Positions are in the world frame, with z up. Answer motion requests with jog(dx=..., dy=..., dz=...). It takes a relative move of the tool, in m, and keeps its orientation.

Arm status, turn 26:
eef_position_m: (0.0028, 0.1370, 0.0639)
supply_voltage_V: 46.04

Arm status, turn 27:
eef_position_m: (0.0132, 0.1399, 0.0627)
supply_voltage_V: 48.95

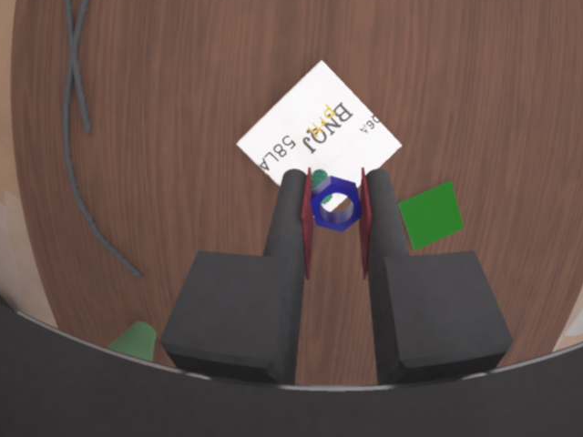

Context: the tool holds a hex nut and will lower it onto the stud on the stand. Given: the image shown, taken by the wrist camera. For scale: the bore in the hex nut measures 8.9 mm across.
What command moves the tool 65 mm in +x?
jog(dx=0.0650, dy=0.0000, dz=0.0000)
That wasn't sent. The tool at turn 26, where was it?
(0.0028, 0.1370, 0.0639)
